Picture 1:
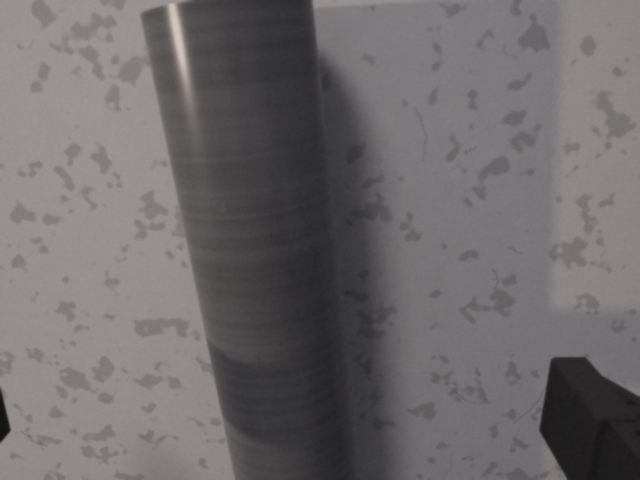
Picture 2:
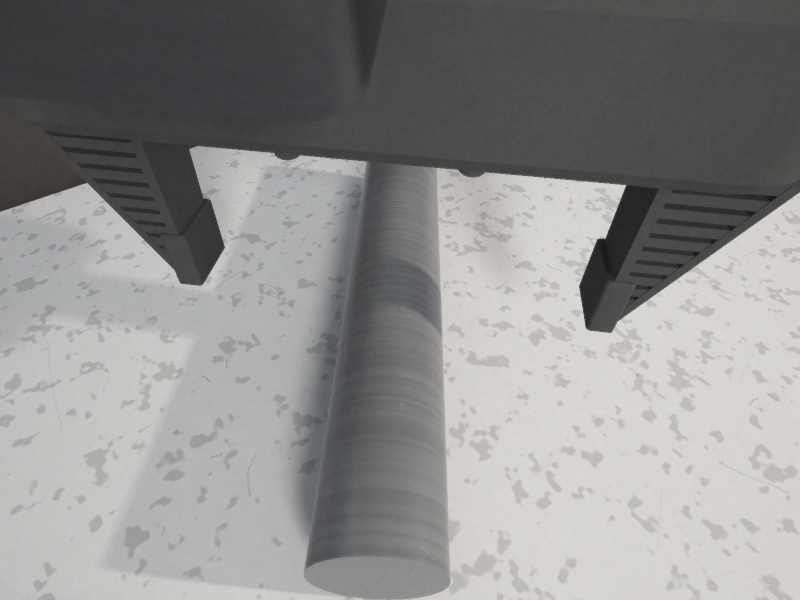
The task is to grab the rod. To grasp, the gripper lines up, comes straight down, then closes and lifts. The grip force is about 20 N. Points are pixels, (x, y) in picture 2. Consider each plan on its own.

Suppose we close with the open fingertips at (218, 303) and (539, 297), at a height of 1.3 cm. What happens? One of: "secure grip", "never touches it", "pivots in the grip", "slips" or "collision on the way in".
secure grip

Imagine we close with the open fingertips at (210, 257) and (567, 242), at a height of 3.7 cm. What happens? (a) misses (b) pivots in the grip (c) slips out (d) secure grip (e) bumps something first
a

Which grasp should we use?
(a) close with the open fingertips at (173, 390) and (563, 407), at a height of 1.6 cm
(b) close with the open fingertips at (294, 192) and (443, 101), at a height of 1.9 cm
(a)

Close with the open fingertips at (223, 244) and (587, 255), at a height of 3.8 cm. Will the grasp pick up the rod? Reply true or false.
false
